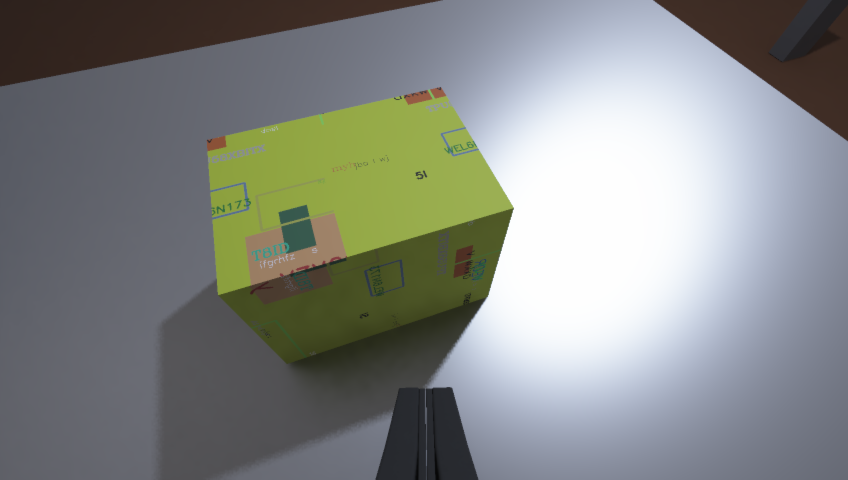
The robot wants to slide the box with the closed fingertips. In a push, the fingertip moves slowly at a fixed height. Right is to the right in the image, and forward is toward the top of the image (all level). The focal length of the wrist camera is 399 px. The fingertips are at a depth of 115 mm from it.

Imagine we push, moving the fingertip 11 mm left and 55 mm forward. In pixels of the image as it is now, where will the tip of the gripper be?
[395, 258]

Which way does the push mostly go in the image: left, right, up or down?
up

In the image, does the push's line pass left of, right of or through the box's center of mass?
Right of it

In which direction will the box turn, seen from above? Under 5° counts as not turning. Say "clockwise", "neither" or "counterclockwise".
counterclockwise

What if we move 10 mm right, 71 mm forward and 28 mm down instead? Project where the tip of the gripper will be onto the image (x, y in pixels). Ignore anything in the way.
[448, 260]

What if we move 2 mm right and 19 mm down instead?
[432, 433]

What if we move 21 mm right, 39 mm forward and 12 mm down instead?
[483, 313]
